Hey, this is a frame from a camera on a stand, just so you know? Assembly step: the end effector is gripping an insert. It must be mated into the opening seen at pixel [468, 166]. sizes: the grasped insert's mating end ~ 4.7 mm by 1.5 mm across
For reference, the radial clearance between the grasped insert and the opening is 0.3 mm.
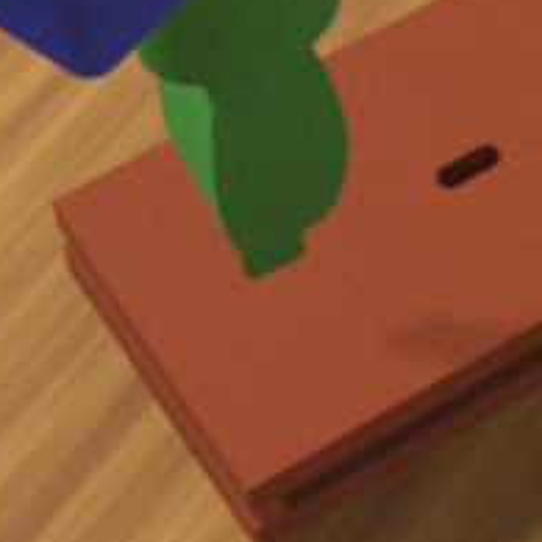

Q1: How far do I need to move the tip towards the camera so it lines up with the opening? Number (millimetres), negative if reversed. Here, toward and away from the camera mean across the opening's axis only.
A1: -10.5
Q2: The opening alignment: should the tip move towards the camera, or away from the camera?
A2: Away
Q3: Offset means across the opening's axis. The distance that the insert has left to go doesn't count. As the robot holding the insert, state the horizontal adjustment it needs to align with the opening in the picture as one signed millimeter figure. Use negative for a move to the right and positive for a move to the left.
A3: -14.3 mm
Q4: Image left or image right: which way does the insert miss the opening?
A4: Image left
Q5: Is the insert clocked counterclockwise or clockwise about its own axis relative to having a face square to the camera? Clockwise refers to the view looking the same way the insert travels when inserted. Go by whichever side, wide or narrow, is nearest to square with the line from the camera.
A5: Counterclockwise
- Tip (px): (274, 261)
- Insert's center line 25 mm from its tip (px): (244, 55)
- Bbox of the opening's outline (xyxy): [436, 144, 501, 188]
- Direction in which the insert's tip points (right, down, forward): [-0.05, 0.59, 0.81]
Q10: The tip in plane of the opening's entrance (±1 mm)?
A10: No
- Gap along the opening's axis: 6.7 mm
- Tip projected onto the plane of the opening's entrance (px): (281, 309)
